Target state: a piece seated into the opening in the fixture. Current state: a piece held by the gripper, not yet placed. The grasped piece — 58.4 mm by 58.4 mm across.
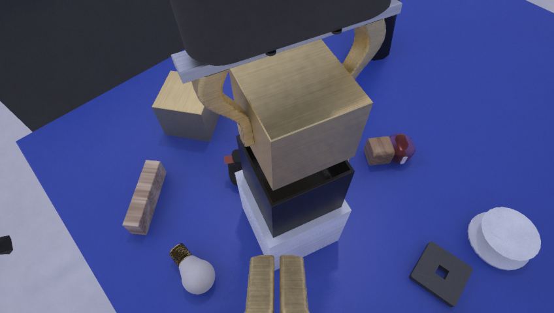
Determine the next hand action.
It's lined up and straight, so push it straight in.
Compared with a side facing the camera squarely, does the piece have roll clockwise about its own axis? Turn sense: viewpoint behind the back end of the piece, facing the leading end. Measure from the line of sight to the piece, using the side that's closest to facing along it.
no
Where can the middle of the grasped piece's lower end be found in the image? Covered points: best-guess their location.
(294, 139)
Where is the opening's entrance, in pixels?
(293, 152)
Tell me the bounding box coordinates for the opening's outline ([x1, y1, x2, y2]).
[239, 110, 350, 203]
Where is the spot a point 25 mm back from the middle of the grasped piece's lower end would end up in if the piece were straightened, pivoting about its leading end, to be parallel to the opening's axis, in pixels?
(295, 116)
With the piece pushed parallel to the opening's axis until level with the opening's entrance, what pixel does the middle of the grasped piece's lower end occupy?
(293, 152)
